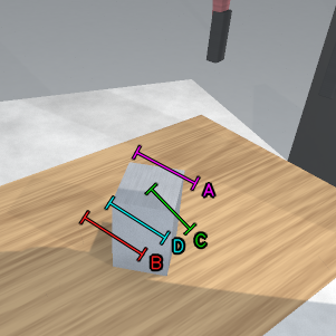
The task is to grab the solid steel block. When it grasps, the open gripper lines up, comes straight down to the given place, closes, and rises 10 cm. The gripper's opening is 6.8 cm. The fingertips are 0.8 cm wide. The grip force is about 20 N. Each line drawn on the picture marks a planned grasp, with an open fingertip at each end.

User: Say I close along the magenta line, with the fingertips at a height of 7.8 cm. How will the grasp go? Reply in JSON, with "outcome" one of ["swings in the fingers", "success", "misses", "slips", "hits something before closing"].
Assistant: {"outcome": "misses"}
